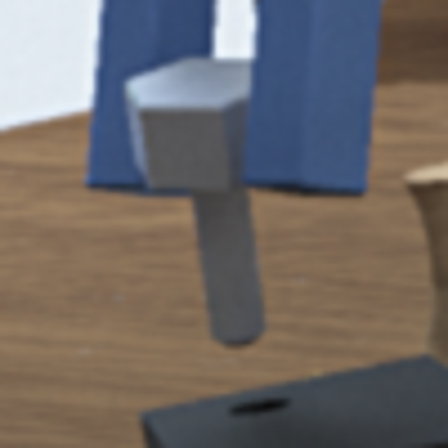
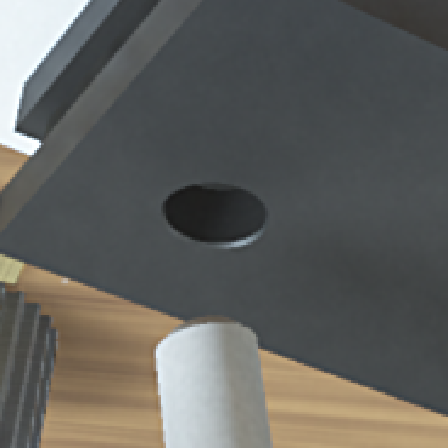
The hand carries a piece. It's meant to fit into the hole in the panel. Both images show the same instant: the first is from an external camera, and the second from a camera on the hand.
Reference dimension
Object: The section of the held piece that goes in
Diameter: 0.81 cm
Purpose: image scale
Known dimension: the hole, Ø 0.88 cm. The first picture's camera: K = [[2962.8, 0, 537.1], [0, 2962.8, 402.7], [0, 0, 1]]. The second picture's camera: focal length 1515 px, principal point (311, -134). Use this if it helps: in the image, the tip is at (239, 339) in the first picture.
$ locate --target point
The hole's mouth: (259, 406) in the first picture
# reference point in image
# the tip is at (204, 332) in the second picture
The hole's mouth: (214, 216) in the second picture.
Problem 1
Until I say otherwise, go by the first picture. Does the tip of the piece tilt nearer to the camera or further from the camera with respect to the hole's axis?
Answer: further

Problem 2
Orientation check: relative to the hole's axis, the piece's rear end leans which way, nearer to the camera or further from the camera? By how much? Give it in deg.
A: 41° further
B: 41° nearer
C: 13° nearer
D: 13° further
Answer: C

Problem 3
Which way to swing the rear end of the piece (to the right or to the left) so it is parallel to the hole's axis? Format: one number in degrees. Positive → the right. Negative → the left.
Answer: -2

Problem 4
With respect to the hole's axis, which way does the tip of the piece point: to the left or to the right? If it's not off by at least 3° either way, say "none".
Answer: none

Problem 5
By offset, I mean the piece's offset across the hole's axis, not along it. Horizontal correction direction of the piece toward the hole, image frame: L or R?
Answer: R

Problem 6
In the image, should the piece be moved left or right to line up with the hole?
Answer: Right

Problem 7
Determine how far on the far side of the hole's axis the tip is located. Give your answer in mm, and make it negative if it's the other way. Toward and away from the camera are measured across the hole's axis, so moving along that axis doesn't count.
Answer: -1
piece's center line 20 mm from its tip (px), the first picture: (221, 207)
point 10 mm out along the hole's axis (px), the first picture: (247, 339)
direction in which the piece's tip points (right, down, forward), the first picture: [0.08, 0.91, 0.41]
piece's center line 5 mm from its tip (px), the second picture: (212, 392)
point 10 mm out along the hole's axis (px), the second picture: (205, 319)
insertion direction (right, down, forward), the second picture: [0.03, -0.66, 0.75]
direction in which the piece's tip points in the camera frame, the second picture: [-0.16, -0.73, 0.66]
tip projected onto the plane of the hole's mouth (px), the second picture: (214, 226)
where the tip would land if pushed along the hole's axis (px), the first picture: (251, 409)

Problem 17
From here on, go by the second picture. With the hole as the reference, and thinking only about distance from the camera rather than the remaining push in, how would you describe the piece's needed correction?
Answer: Closer to the camera

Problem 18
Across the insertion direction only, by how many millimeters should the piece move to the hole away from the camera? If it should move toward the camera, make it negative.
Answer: -1 mm
